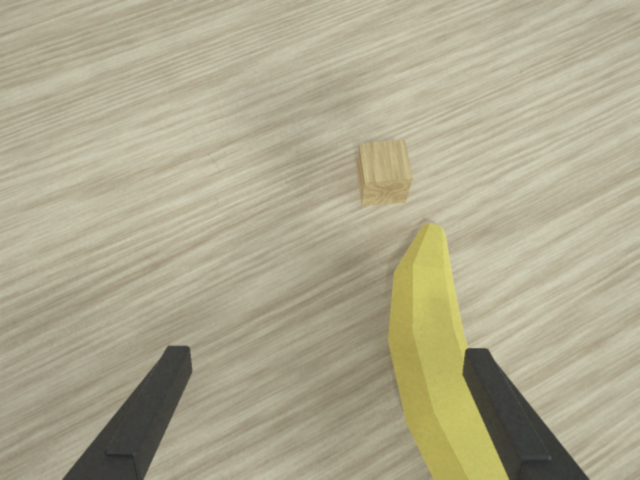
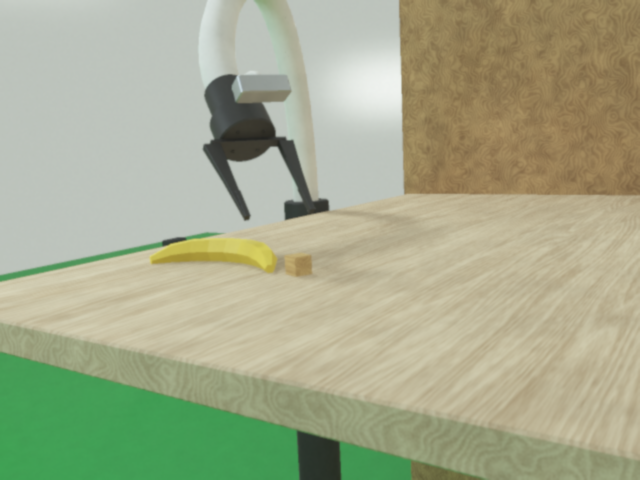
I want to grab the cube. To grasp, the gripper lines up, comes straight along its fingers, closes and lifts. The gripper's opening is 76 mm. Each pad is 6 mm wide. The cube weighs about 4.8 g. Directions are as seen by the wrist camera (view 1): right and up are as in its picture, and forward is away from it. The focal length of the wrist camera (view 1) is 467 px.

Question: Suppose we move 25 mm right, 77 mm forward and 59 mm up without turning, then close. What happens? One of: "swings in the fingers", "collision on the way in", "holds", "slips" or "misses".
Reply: holds

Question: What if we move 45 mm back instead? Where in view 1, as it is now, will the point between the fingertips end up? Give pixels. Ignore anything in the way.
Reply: (330, 423)

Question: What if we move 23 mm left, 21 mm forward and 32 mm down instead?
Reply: (255, 441)
